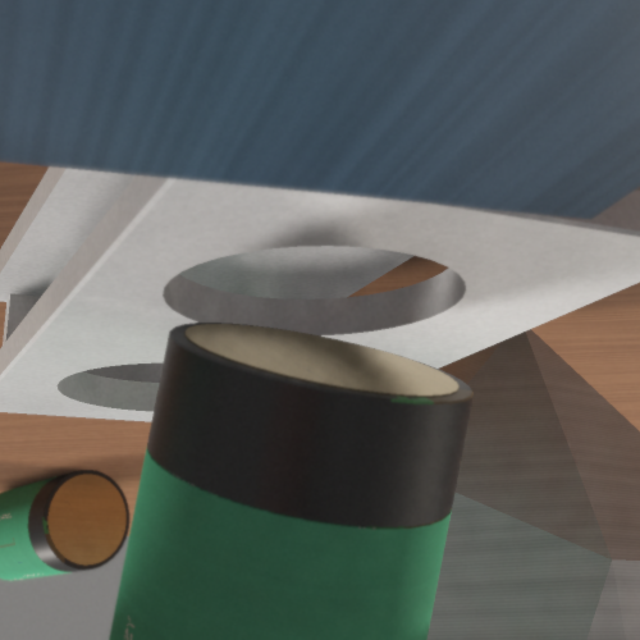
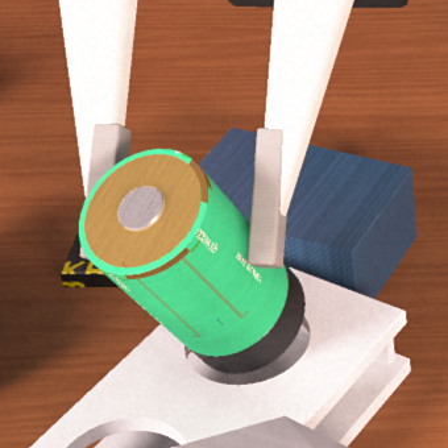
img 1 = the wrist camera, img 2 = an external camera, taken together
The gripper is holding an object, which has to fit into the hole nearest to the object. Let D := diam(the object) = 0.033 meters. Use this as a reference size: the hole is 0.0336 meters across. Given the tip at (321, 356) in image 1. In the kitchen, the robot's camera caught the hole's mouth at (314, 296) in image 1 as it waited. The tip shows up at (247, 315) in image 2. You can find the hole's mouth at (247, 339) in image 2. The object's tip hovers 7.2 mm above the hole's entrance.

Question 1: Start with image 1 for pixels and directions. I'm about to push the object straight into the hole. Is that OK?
No. Swing the object's rear end 12° right and 23° toward the camera, pivoting on its tip. Shift the object 0.6 mm left and 1.6 mm away from the camera. Then push it straight in.
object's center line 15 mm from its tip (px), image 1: (294, 494)
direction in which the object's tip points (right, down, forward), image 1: [0.19, -0.98, 0.02]
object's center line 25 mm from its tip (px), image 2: (207, 275)
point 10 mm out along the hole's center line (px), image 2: (243, 311)
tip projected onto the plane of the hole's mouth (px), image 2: (251, 335)
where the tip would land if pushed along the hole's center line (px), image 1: (319, 292)
